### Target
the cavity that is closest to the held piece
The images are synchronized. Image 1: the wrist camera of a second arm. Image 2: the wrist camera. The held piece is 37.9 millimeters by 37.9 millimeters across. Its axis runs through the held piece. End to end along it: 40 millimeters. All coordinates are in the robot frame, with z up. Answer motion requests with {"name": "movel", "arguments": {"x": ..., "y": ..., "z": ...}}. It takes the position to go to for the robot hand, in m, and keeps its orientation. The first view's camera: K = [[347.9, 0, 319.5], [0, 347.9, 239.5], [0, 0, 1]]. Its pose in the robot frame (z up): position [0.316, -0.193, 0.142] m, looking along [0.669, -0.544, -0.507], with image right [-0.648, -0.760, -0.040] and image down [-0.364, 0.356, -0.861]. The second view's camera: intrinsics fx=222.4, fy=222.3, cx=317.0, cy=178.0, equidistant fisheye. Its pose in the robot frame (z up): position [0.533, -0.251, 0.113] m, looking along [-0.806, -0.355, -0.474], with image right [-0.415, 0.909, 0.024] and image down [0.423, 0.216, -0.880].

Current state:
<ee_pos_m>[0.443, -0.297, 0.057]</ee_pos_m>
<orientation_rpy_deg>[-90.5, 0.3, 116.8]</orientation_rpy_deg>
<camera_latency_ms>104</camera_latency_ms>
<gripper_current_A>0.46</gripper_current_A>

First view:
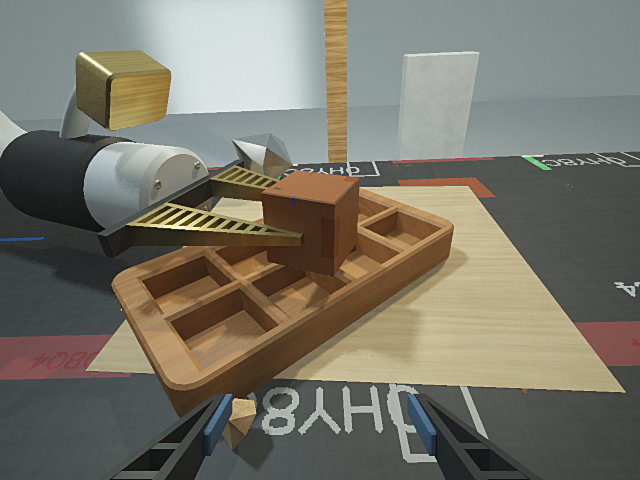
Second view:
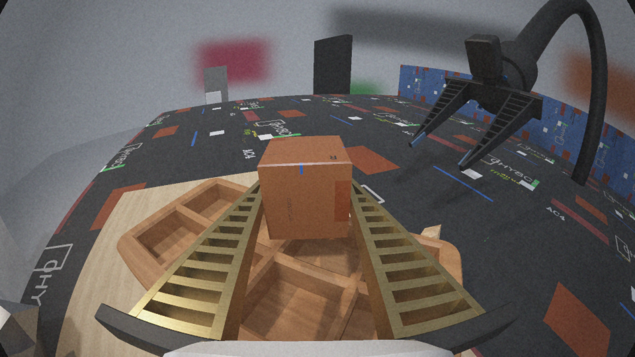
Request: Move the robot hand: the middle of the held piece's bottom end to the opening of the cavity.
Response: {"name": "movel", "arguments": {"x": 0.442, "y": -0.284, "z": 0.044}}
